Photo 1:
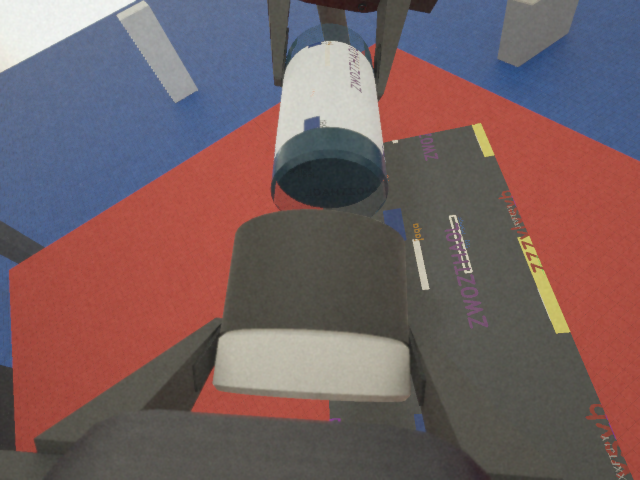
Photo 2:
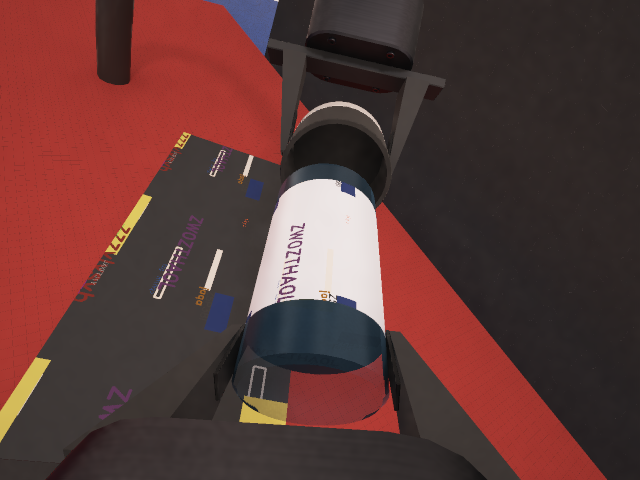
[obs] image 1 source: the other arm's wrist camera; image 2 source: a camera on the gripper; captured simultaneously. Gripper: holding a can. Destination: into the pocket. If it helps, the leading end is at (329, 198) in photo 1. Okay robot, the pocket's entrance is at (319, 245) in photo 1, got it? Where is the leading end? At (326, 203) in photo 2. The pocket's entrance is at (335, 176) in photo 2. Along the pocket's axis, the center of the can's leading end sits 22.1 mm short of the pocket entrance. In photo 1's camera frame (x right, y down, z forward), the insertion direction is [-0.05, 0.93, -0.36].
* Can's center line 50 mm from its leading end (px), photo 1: (328, 117)
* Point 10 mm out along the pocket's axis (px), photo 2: (334, 183)
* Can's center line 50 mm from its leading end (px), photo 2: (319, 284)
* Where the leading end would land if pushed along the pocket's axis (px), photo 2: (328, 185)
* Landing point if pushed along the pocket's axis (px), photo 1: (326, 251)

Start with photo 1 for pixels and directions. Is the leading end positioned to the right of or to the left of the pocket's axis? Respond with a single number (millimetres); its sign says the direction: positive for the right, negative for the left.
+3

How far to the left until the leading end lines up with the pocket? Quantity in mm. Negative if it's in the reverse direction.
+3

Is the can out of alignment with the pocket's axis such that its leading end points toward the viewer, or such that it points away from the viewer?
Toward

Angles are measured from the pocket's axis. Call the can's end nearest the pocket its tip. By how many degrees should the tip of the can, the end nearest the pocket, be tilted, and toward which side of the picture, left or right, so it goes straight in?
2° to the left

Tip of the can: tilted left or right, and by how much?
Right by 2°

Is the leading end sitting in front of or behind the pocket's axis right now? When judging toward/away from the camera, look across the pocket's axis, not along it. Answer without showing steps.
Behind

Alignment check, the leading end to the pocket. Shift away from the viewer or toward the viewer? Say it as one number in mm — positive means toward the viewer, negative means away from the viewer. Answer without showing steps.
+6
